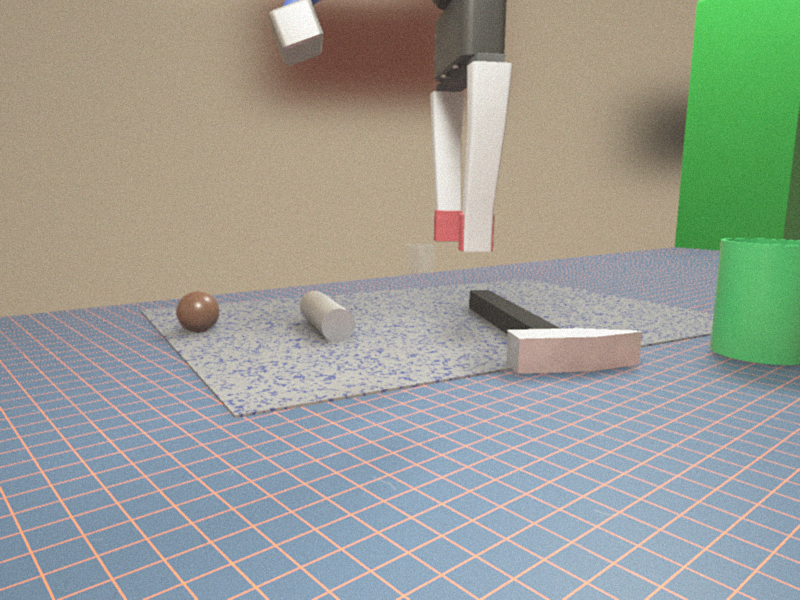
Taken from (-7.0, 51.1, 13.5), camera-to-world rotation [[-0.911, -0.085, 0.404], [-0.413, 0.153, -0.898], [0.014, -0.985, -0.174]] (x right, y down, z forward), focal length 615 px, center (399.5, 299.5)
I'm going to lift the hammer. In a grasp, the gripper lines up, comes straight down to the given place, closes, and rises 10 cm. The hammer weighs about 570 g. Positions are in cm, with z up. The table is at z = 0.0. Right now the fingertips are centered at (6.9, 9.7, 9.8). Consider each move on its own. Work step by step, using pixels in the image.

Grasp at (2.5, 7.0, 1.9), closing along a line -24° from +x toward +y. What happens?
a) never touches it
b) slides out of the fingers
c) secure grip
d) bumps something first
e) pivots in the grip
Open fingertips: (490, 343) and (566, 361)
Their height above the table: 1.9 cm
Way in: clear.
The fingers overlap it by 0.9 cm from their tips.
They meet a corner or a slope.
That's too steep for friction to hold.
Answer: b

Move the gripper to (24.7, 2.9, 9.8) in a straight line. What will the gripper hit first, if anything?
Path of the gripper's tip: (460, 245) to (301, 230)
Height above the table: 9.8 cm to 9.8 cm
Nothing is in the way.
Answer: Nothing

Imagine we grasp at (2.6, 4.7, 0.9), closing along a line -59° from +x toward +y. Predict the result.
Open fingertips: (517, 346) and (546, 369)
Their height above the table: 0.9 cm
Way in: clear.
The fingers overlap it by 1.8 cm from their tips.
Width at the pads: 2.8 cm
Once gripped, the pads press on it head-on.
Weight: about 570 g
Center of mass: (556, 345), 3.4 cm horizontally from the middle of where it's gripped
The pads can hold that.
Answer: It's held firmly, and lifts cleanly.

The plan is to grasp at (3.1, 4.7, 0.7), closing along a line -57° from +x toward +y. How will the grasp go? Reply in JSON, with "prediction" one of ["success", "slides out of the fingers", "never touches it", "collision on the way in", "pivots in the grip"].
Open fingertips: (510, 348) and (541, 372)
Their height above the table: 0.7 cm
Way in: clear.
The fingers overlap it by 2.1 cm from their tips.
Width at the pads: 2.7 cm
Once gripped, the pads press on it head-on.
Weight: about 570 g
Center of mass: (556, 345), 3.7 cm horizontally from the middle of where it's gripped
The pads can hold that.
Answer: {"prediction": "success"}

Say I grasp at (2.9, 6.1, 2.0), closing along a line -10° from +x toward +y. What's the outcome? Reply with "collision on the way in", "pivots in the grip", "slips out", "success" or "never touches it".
Open fingertips: (483, 340) and (567, 354)
Their height above the table: 2.0 cm
Way in: clear.
The fingers overlap it by 0.8 cm from their tips.
They meet a corner or a slope.
That's too steep for friction to hold.
Answer: slips out

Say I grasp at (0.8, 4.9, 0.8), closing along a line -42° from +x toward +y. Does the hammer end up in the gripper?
Open fingertips: (527, 351) and (583, 374)
Their height above the table: 0.8 cm
Way in: clear.
The fingers overlap it by 1.9 cm from their tips.
Width at the pads: 2.8 cm
Once gripped, the pads press on it head-on.
Weight: about 570 g
Center of mass: (556, 345), 2.6 cm horizontally from the middle of where it's gripped
The pads can hold that.
Answer: Yes.
